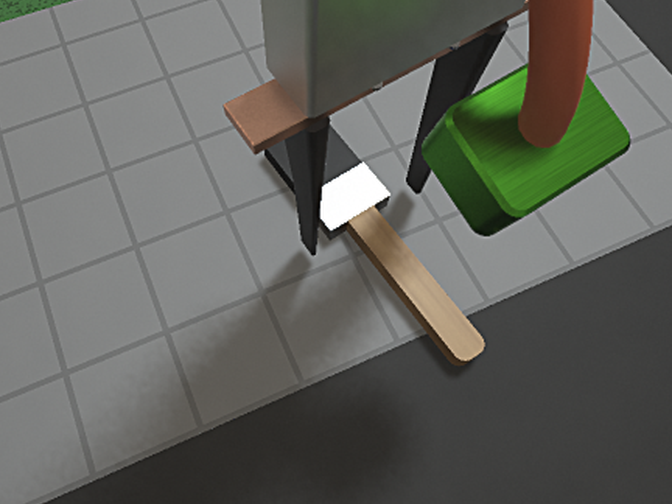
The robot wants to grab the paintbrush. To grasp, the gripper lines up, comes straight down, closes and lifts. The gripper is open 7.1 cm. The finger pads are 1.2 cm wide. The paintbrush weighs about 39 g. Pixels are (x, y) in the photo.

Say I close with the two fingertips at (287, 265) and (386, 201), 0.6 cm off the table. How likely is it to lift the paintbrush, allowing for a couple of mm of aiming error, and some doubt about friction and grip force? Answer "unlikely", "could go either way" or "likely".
could go either way
